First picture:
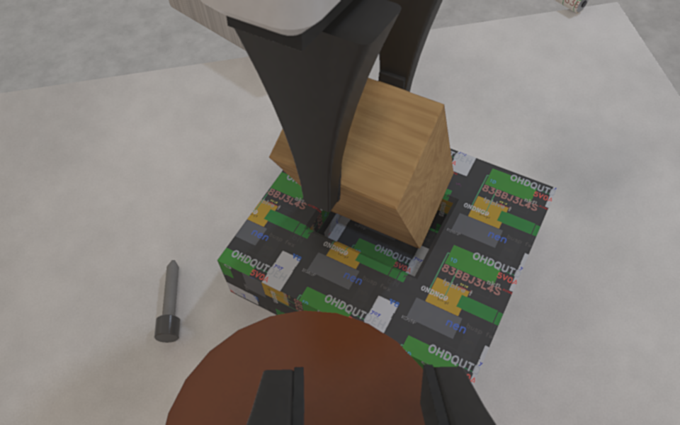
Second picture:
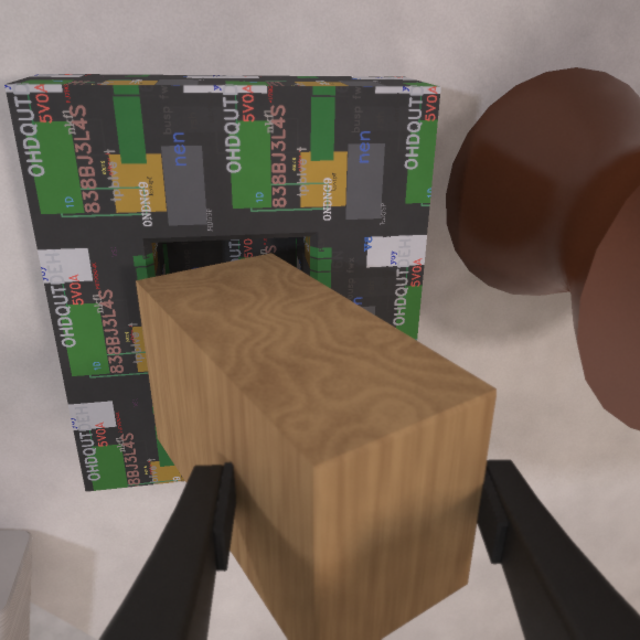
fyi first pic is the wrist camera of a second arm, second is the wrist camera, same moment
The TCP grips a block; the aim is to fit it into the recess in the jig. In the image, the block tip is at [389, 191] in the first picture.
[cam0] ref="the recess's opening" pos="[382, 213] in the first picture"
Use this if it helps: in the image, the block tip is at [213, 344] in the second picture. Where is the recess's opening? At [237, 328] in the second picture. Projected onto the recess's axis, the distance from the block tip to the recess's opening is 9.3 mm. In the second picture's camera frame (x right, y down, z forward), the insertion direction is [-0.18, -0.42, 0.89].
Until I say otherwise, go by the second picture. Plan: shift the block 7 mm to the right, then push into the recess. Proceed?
Not yet. Swing the block's rear end 23 degrees to the left, pivoting on its tip. Then make that move, and guide it straight in.
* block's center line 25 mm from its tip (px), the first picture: [381, 177]
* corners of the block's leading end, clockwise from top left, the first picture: [360, 139], [451, 174], [419, 246], [328, 208]
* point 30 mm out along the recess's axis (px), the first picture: [383, 177]
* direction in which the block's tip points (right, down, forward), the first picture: [0.22, 0.21, 0.95]
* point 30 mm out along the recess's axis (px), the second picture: [242, 379]
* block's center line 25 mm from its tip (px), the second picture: [252, 383]
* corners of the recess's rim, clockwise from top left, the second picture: [151, 245], [311, 238], [310, 397], [169, 410]
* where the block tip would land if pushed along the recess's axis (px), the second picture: [212, 330]
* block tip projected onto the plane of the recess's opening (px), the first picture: [388, 202]
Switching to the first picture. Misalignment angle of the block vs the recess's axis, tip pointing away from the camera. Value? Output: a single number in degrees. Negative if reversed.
22
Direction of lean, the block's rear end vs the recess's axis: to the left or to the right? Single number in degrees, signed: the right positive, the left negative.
-9
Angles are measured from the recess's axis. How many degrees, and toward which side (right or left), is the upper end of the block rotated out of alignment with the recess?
9° to the left
